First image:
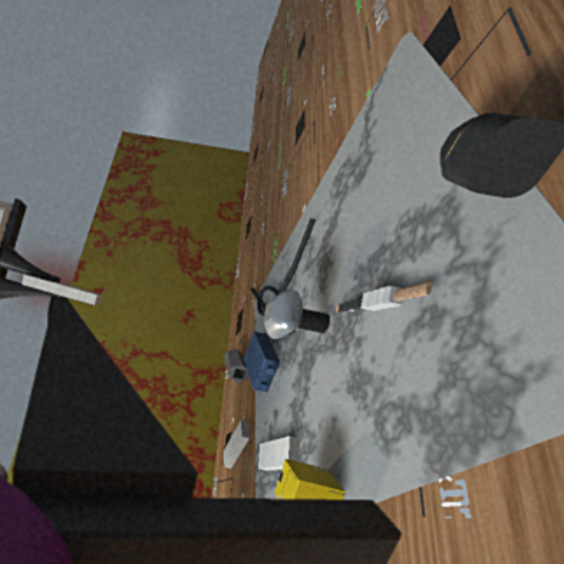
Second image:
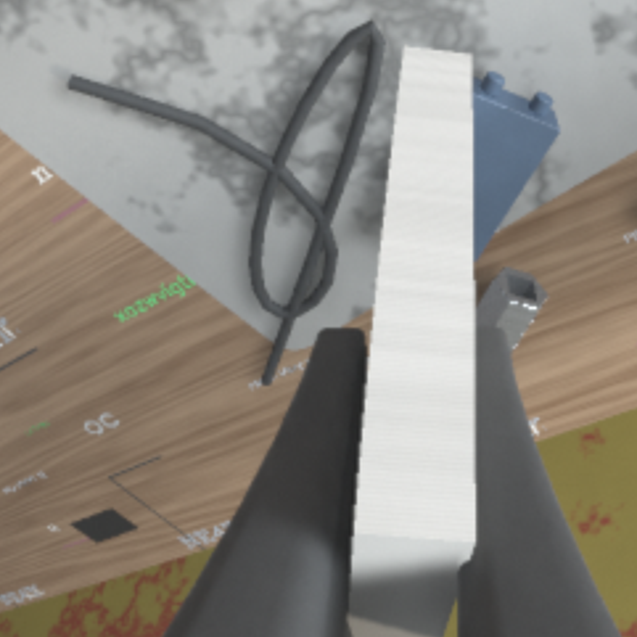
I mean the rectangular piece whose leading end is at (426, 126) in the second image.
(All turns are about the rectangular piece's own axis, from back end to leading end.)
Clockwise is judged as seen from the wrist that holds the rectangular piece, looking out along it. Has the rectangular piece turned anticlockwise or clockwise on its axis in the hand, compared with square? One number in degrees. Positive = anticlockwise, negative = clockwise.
-9
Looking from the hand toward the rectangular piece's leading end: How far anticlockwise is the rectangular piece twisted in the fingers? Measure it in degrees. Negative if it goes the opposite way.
-9
